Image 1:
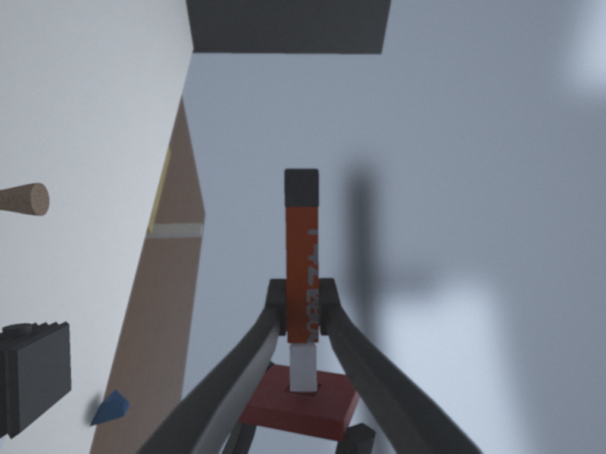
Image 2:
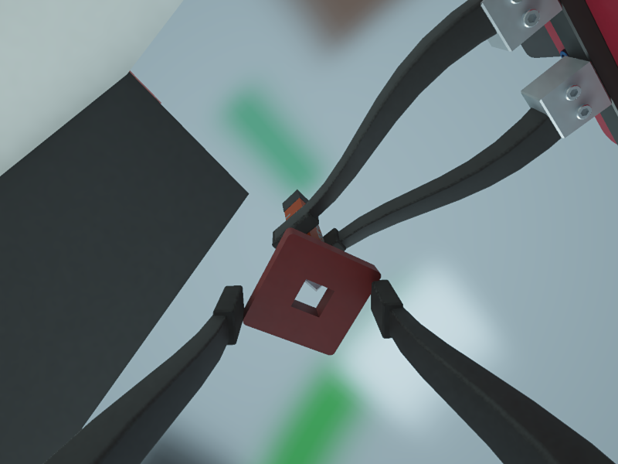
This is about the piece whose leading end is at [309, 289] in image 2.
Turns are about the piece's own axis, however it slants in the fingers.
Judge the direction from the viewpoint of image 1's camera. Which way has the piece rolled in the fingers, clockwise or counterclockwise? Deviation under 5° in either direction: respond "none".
counterclockwise
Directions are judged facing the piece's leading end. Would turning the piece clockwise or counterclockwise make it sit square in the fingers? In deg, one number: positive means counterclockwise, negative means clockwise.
-30.0
